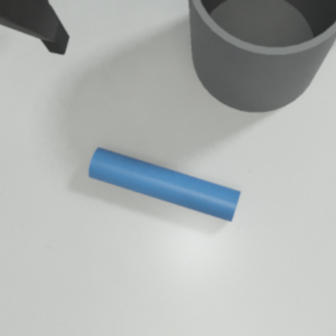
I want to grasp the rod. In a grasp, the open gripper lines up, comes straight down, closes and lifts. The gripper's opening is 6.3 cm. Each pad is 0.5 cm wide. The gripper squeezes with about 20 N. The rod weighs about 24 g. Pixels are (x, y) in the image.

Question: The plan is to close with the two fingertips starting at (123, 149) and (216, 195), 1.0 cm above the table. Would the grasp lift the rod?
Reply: No
